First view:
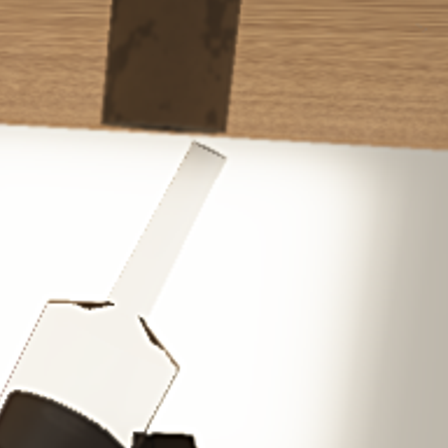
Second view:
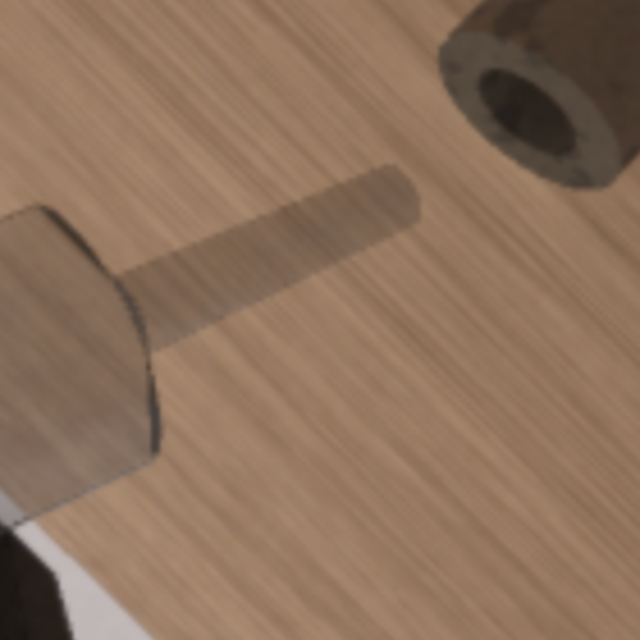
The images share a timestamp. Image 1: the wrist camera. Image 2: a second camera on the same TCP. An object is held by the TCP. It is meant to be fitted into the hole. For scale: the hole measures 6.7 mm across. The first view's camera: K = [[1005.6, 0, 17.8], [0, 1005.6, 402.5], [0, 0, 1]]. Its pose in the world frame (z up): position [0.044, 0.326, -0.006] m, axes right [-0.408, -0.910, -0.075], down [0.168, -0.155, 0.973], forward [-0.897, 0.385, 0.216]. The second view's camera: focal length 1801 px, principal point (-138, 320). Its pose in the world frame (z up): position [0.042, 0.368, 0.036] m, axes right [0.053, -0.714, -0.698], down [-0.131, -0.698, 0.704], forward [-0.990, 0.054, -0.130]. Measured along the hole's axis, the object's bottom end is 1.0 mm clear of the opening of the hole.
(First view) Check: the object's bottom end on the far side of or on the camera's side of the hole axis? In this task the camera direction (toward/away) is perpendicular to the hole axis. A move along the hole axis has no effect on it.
Far side
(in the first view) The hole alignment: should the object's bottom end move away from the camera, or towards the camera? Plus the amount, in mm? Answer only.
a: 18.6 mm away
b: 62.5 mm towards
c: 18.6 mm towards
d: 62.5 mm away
c
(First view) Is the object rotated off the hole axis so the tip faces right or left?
Right
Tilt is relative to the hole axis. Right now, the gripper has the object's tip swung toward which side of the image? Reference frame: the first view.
Right
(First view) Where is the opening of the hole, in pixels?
(162, 128)
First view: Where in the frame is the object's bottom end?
(210, 149)
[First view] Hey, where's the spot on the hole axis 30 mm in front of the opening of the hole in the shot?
(132, 422)
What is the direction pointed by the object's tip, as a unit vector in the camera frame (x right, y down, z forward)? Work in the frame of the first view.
[0.44, -0.87, -0.24]
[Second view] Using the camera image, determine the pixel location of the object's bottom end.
(399, 195)
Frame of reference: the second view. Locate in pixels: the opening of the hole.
(526, 112)
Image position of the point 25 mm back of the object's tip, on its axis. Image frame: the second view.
(75, 340)
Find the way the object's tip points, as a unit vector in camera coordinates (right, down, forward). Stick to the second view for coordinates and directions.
[0.90, -0.39, 0.21]
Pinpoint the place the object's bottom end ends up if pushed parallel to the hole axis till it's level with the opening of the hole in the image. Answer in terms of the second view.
(409, 185)
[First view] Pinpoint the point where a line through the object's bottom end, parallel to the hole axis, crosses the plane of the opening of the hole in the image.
(211, 141)
